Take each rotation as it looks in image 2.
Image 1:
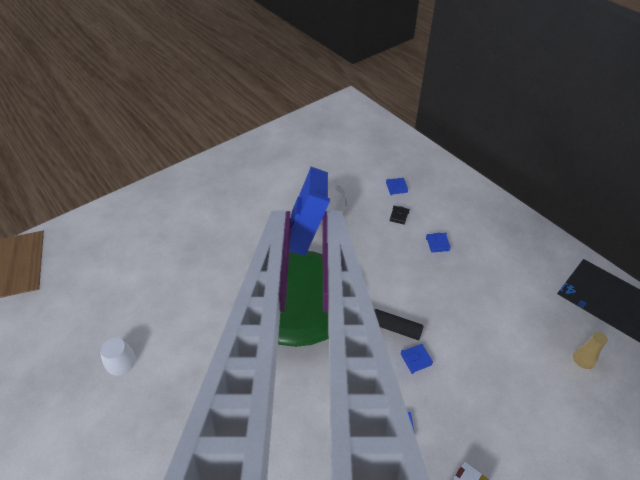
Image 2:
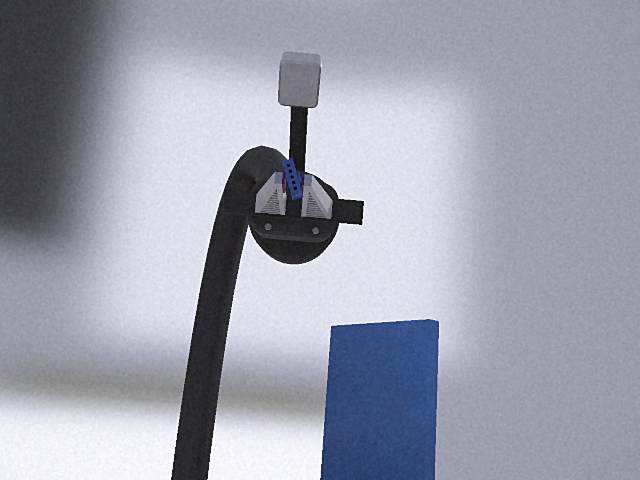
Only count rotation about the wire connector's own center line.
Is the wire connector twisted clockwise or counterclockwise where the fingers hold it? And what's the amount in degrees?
counterclockwise, 21 deg

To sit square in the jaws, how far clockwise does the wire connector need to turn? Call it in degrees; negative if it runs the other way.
21
